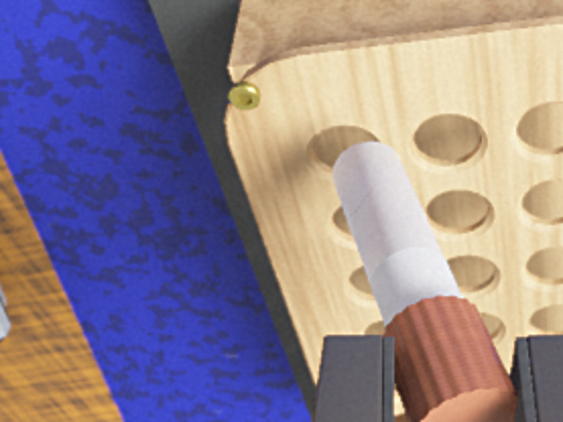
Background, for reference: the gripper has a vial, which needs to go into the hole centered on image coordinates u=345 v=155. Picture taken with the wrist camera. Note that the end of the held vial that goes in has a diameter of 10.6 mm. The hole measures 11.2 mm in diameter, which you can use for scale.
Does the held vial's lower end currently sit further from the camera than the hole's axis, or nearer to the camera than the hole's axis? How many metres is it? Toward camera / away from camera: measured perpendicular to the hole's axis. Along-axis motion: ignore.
0.0070 m nearer

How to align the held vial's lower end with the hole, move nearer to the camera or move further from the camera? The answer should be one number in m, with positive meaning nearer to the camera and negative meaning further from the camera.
-0.0070

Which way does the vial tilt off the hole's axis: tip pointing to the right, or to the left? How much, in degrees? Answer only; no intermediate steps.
16 degrees left

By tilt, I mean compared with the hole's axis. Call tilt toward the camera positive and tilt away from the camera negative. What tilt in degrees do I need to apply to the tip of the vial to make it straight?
+3°

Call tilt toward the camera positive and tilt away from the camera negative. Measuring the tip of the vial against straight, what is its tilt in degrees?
-3°

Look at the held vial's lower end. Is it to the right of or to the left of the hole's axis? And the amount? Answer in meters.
0.0031 m right

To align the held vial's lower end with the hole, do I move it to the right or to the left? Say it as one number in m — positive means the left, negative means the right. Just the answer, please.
0.0031

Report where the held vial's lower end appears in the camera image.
(364, 166)

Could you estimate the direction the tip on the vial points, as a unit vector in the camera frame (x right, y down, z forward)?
[-0.27, -0.68, 0.68]

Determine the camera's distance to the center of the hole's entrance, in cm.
15.6 cm

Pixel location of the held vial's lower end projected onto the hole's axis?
(343, 198)

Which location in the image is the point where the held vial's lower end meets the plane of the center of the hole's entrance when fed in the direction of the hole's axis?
(365, 123)
